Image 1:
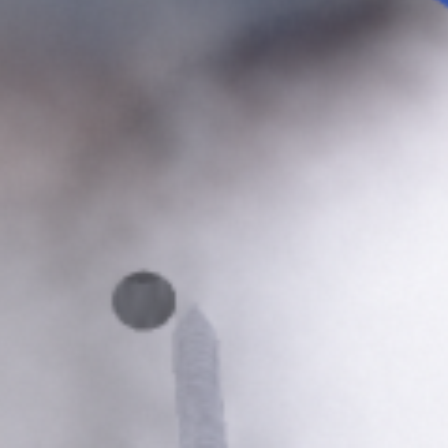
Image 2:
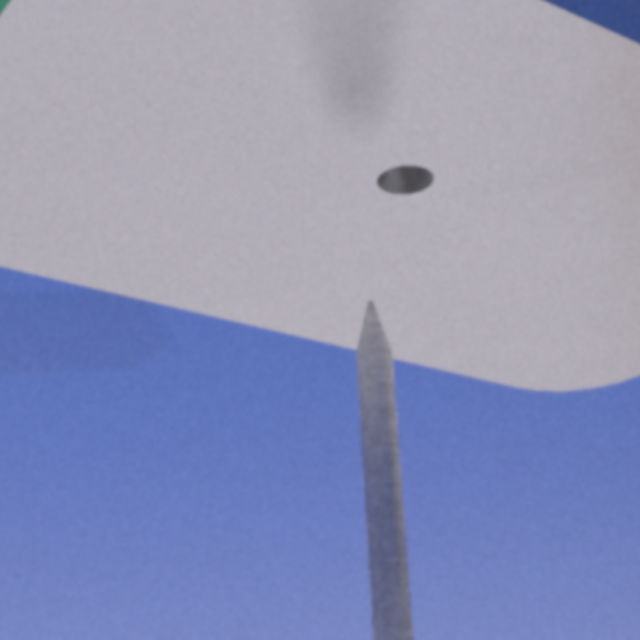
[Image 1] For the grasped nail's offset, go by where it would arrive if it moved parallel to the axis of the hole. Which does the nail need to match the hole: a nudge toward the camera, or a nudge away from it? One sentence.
It needs a nudge away from the camera.
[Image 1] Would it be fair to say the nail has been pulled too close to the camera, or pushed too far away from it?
pulled
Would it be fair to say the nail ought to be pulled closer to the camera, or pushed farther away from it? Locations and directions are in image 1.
pushed
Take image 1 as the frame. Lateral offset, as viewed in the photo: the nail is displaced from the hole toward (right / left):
Right
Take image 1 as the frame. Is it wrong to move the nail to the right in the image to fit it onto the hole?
Yes
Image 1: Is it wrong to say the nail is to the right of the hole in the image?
No
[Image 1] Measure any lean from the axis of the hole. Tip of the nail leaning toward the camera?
No
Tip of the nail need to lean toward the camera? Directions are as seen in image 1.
Yes
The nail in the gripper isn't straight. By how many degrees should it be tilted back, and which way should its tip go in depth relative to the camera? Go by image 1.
4°, tip toward the camera
